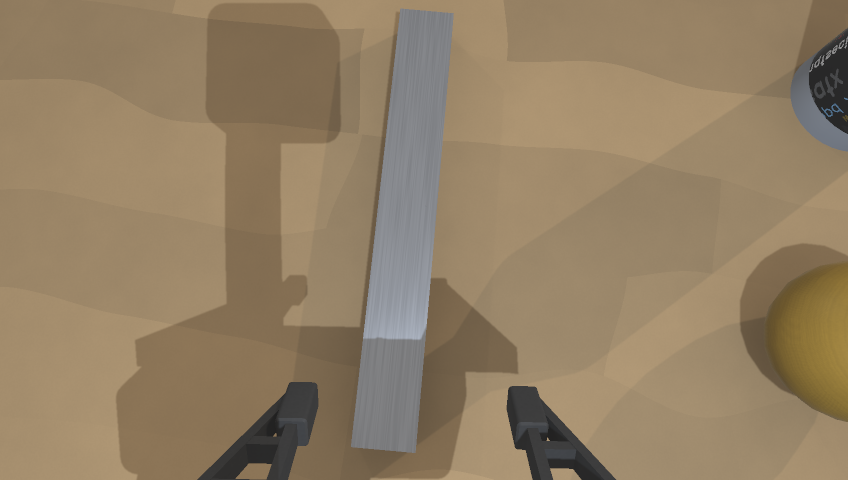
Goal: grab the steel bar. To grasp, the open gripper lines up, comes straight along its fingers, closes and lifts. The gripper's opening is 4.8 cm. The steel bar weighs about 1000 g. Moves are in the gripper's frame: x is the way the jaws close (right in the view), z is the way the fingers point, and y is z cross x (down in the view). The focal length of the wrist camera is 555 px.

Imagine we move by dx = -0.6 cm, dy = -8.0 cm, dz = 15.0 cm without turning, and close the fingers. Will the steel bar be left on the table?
Yes.

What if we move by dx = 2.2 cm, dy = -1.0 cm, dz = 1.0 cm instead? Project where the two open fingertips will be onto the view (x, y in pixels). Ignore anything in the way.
(406, 340) and (586, 343)

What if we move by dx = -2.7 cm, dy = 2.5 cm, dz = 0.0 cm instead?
(223, 469) and (401, 472)
